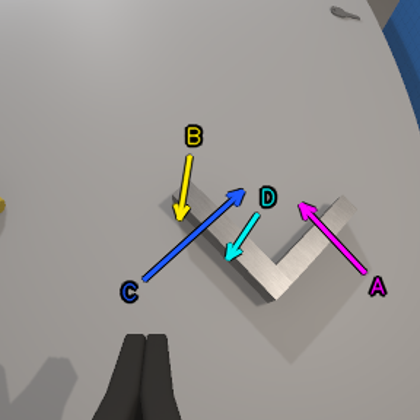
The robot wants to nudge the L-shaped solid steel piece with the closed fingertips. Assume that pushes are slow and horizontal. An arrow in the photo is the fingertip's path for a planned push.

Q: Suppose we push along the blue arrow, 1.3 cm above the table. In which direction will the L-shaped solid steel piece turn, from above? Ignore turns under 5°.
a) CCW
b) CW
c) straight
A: b
